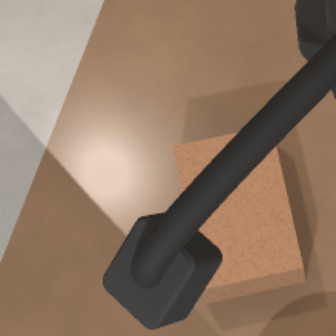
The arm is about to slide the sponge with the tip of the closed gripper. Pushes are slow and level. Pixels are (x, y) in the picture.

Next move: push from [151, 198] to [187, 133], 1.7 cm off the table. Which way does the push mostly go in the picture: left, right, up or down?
up

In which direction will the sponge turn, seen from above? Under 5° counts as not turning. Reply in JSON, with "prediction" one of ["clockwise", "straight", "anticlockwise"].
{"prediction": "clockwise"}
